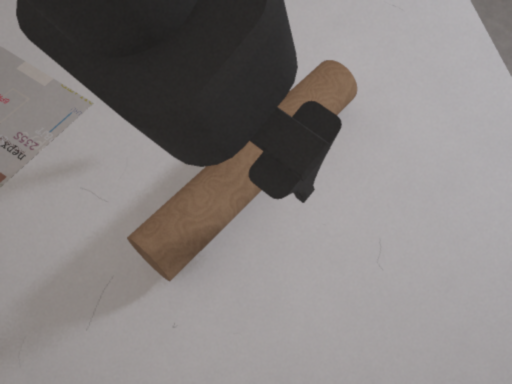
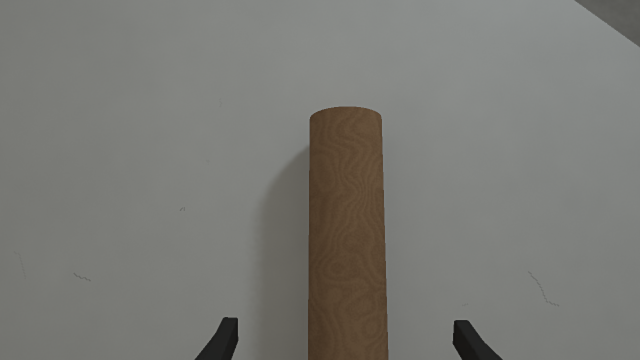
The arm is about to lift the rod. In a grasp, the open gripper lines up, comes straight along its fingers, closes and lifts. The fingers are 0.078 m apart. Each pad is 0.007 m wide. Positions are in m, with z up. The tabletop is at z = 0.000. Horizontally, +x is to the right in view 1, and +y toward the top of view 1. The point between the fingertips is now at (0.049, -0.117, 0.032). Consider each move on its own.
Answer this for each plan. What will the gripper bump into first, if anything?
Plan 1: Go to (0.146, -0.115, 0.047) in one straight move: Nothing
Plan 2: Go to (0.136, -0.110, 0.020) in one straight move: The rod
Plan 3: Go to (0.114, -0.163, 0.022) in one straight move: The rod
